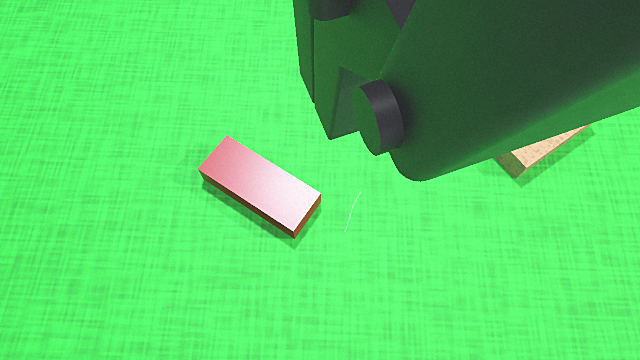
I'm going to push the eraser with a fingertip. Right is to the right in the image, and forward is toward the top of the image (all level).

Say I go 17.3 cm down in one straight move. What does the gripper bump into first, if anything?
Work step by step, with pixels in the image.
Path of the gripper's tip: (378, 84) to (335, 295)
Height above the table: 13.9 cm to -3.4 cm
After 14.0 cm, a finger hits the table at (317, 290).
Answer: The table
